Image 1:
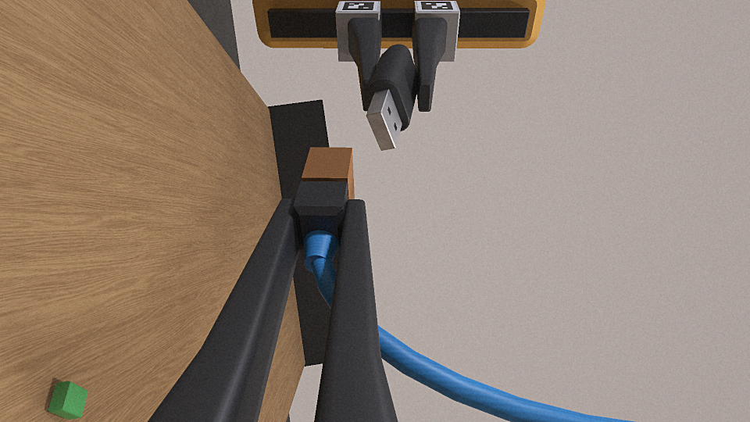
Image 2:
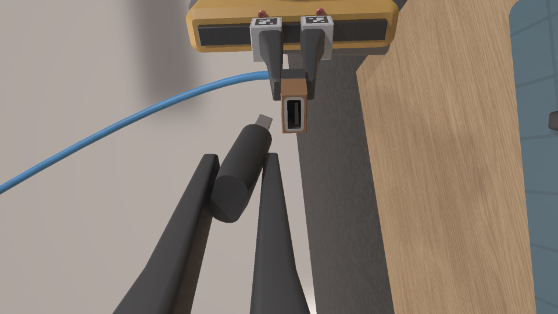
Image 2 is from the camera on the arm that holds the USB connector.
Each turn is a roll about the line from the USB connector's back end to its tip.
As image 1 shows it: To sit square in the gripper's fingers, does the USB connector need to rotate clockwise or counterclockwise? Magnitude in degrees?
20 degrees clockwise
